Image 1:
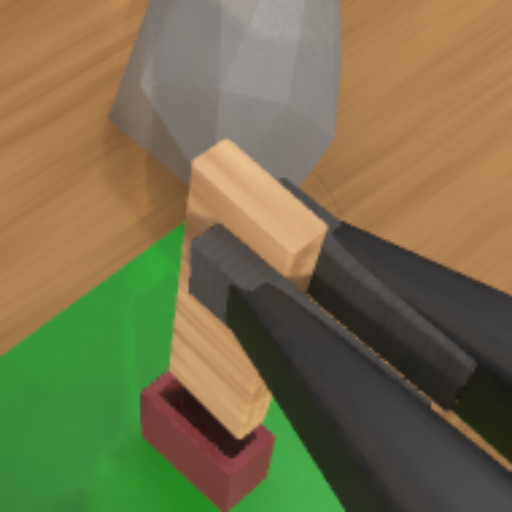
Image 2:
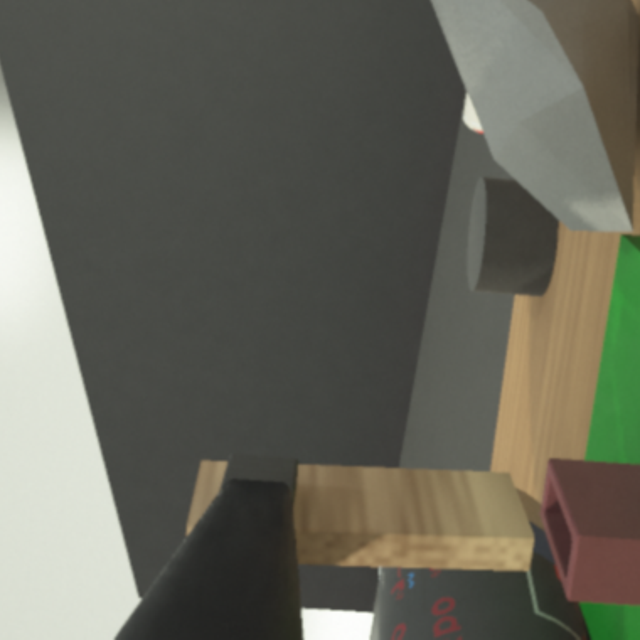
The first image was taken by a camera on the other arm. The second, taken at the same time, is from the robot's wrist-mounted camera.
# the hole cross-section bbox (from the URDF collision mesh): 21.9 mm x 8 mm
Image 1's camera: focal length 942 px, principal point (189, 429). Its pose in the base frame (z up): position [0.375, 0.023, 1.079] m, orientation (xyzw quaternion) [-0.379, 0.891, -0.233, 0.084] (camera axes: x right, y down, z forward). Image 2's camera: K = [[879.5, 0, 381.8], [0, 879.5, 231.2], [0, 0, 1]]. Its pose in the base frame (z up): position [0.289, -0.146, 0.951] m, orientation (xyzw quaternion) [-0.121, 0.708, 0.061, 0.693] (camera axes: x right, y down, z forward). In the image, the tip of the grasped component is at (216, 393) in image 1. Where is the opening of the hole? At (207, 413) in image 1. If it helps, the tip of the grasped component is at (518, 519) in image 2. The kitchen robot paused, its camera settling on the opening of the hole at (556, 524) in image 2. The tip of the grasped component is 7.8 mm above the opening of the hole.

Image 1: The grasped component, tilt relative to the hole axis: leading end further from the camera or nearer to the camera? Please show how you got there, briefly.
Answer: If it were straight, the grasped component would be seen about 31° from end-on
It's seen about 29° from end-on
Its rear end leans 31 - 29 = 2° nearer to the camera, so its leading end points further from the camera
So: further
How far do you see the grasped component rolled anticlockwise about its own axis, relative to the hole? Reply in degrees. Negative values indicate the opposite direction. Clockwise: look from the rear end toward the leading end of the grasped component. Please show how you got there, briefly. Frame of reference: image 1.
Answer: Across its leading end, its midline runs from (180, 358) to (252, 429)
Matched to the hole, that would run from (179, 359) to (253, 429)
So it's rolled about 2° clockwise
So: -2
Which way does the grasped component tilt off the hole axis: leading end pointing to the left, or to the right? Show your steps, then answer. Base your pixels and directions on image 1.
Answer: Leading end at (216, 393)
50 mm back along its center line: (248, 242)
If it were straight, that would be at (233, 229)
The difference has a component of 16.6 px to the right
At about 6.42 px/mm, that's 16.6 / 6.42 = 2.6 mm
Its rear end leans asin(2.6 / 50) = 3° that way, so its leading end points to the left
So: left
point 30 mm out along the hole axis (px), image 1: (214, 332)
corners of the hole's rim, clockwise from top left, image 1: (157, 392), (184, 370), (258, 435), (231, 458)
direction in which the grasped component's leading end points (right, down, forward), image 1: [-0.08, 0.44, 0.90]
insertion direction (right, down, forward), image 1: [-0.03, 0.48, 0.88]
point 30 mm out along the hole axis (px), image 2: (402, 513)
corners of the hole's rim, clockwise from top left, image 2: (548, 476), (572, 539), (566, 578), (543, 510)
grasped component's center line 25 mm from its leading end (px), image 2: (388, 514)
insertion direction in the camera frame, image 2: [1.00, 0.08, 0.03]
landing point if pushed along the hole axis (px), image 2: (558, 521)
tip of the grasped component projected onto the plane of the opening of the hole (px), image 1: (214, 412)
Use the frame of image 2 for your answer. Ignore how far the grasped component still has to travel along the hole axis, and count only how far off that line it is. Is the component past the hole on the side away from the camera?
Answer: No
